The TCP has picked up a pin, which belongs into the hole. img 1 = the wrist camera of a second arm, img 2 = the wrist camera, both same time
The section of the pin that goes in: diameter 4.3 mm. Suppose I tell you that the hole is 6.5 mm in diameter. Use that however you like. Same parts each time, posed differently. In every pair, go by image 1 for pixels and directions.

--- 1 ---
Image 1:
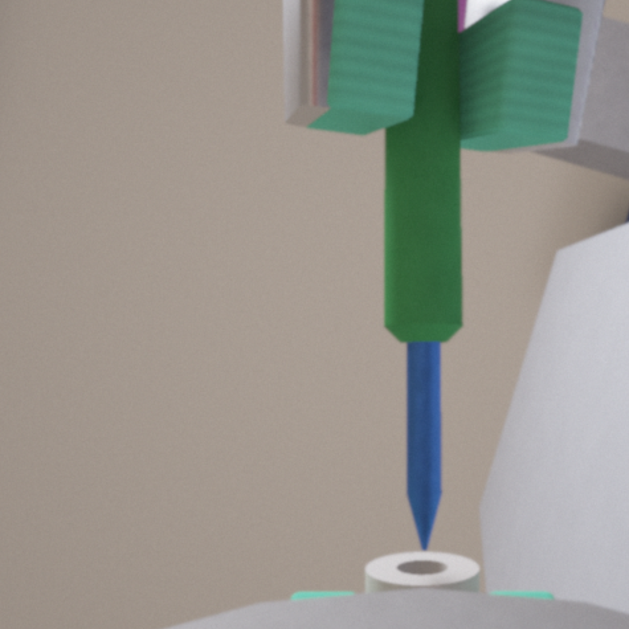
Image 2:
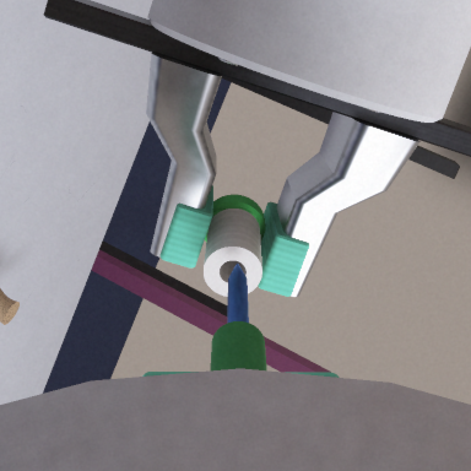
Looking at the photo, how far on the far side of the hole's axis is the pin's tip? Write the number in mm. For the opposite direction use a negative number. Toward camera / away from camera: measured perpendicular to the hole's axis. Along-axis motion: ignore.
-4.4
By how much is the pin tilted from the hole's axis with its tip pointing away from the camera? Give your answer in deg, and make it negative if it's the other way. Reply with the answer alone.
2
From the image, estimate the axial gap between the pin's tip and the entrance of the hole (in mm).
3.1 mm

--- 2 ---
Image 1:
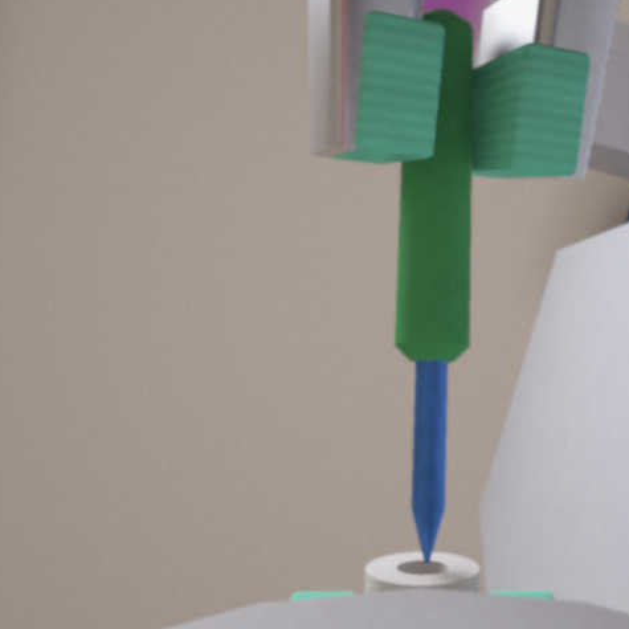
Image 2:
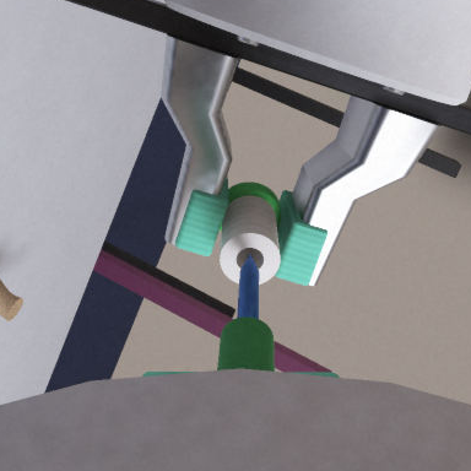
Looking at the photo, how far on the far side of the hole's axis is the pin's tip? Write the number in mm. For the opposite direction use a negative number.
-1.6
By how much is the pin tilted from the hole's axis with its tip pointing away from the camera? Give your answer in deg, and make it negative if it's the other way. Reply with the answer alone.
-1
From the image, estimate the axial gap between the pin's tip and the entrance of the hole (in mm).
0.9 mm

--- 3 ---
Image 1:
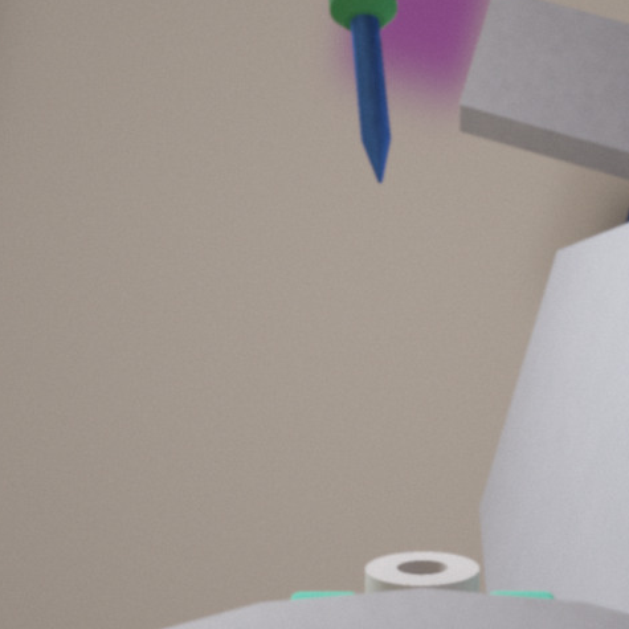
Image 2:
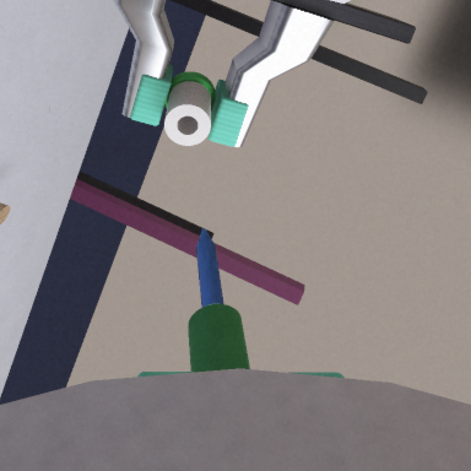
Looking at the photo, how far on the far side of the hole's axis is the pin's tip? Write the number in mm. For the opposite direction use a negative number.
-1.1
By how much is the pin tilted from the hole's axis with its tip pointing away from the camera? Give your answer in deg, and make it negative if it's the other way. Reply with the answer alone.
-1
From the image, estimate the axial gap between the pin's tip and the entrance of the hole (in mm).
49.8 mm

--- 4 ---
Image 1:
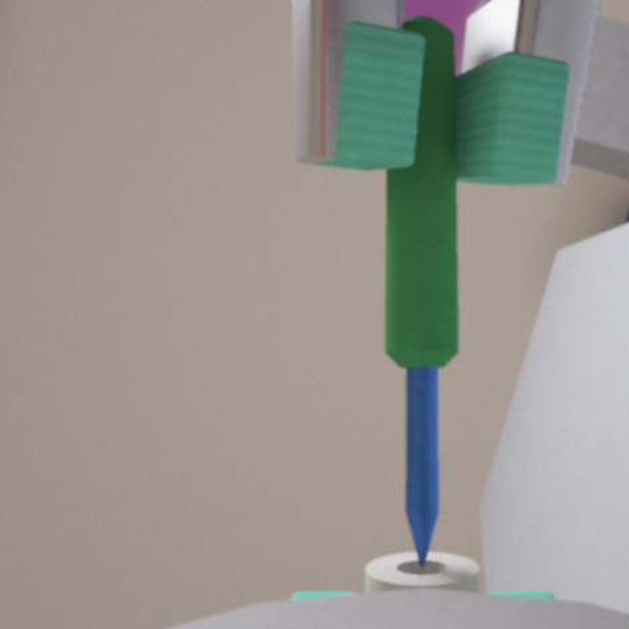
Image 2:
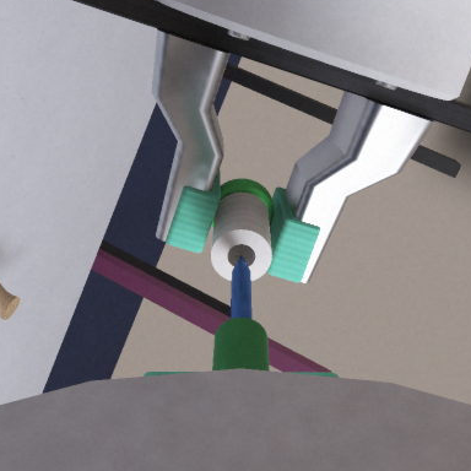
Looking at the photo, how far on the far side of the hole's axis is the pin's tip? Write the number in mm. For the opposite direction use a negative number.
0.0
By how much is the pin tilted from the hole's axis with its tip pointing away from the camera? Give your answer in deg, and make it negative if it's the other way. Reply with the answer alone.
0
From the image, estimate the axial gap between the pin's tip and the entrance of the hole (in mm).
0.1 mm
